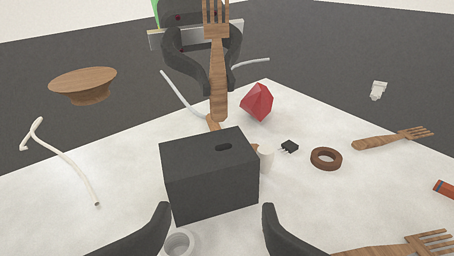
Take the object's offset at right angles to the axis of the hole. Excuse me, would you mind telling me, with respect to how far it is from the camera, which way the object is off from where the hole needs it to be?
Too far from the camera

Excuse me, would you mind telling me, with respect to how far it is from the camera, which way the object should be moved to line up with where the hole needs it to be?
Nearer the camera

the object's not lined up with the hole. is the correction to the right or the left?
to the right

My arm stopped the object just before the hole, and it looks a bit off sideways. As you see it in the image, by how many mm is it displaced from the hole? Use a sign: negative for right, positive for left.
+1.9 mm

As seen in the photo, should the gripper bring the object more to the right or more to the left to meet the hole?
It should bring it more to the right.

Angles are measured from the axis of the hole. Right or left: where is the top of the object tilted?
right

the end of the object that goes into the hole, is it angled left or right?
left

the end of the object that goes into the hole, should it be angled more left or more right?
right
